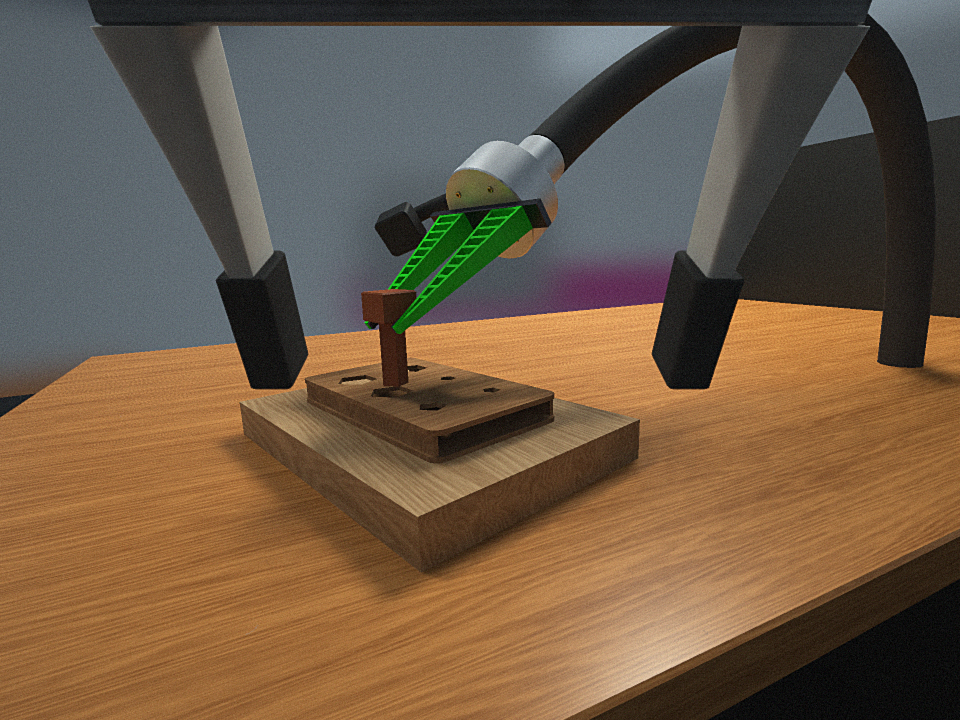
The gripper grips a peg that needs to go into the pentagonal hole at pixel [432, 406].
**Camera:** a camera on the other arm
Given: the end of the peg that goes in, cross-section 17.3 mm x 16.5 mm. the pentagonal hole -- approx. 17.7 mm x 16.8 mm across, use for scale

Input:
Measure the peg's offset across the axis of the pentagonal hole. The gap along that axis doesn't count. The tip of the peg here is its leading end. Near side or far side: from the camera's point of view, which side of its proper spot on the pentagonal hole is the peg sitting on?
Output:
Far side
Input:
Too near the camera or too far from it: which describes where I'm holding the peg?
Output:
Too far from it.
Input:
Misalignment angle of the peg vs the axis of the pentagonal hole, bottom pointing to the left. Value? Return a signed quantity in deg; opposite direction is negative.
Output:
0
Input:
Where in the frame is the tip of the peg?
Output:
[394, 383]
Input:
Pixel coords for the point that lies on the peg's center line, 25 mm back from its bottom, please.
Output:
[392, 347]
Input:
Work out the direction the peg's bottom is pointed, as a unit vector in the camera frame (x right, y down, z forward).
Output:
[0.03, 0.98, 0.21]
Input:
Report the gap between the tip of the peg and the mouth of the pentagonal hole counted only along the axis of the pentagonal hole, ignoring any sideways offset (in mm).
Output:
8.3 mm
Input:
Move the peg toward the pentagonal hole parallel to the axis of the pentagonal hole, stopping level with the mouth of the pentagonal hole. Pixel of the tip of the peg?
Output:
[395, 395]
